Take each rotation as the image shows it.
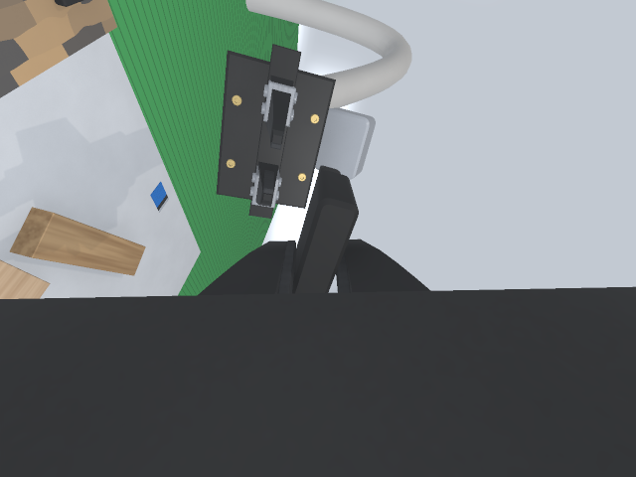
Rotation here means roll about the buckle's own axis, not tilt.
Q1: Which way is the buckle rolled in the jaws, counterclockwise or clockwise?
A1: clockwise
